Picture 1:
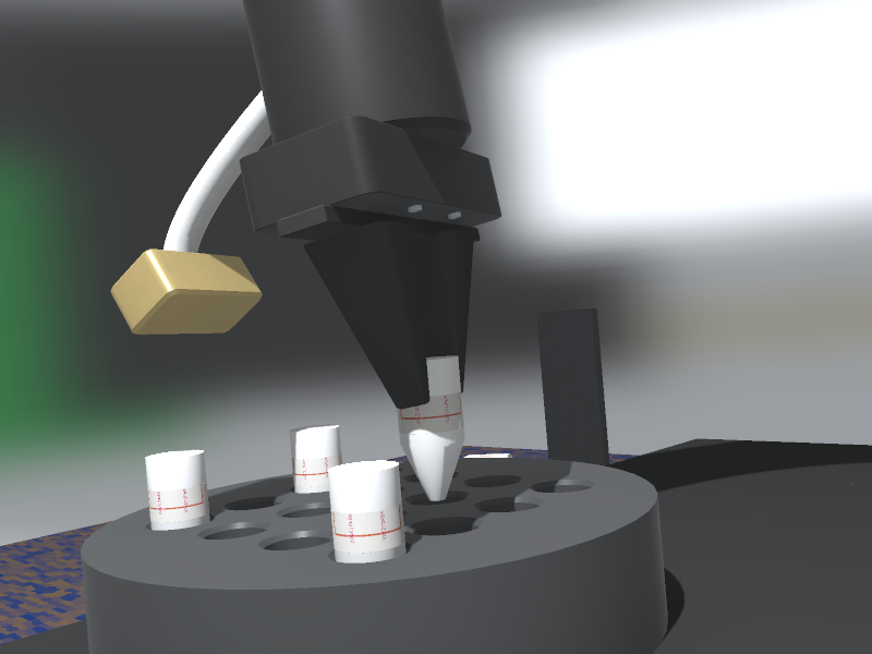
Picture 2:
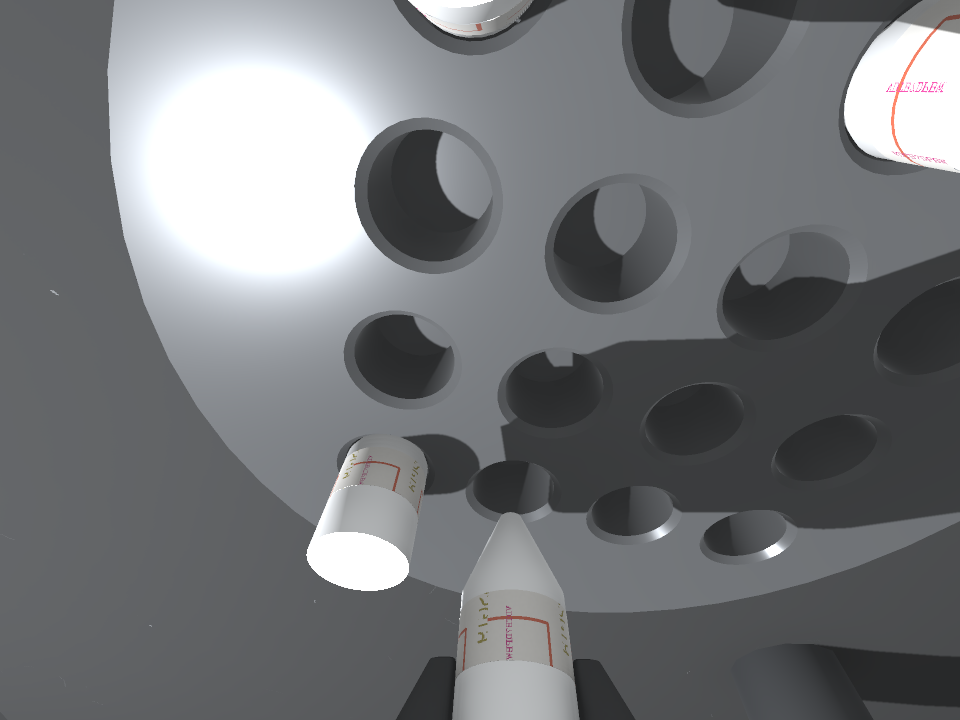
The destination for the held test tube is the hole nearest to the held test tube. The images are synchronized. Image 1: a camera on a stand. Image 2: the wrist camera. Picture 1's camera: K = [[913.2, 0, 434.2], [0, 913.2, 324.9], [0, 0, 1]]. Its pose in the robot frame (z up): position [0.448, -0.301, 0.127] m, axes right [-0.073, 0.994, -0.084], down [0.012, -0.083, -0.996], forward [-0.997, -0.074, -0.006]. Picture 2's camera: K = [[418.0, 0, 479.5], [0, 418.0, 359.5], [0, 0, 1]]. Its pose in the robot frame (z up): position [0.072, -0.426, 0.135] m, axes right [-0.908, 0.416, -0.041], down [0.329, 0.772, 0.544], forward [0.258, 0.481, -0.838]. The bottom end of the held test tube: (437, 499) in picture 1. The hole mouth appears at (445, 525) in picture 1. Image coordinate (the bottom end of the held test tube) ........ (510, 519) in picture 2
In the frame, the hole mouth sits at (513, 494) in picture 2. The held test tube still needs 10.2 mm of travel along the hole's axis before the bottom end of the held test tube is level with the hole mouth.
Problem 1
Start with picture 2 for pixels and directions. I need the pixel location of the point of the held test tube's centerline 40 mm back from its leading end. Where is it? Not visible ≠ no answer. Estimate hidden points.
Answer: (514, 690)

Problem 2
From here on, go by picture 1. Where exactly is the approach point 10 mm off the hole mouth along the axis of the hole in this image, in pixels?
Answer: (443, 499)

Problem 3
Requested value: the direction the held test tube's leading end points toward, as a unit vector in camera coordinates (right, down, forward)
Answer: [0.08, 1.00, 0.01]

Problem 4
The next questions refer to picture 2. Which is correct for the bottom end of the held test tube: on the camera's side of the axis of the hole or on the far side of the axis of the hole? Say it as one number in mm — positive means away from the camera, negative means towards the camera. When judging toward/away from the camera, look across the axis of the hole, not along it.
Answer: -1.9

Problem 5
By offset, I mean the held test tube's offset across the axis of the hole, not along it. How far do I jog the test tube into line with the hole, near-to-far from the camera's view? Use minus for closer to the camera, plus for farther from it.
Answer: +1.9 mm

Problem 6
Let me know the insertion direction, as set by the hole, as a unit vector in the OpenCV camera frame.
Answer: [0.04, -0.54, 0.84]

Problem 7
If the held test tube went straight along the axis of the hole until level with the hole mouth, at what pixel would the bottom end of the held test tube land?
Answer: (510, 490)

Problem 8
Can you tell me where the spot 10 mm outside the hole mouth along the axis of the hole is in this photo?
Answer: (514, 522)

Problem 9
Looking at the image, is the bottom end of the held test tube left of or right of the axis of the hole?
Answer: left

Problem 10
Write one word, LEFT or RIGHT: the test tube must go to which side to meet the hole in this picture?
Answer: RIGHT

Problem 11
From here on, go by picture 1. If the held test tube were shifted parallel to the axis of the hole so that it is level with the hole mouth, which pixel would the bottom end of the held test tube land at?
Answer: (439, 526)

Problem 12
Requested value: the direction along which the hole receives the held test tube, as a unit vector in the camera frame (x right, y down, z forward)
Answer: [0.08, 1.00, 0.01]

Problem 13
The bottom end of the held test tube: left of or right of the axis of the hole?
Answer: left

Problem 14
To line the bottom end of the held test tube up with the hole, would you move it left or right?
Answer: right
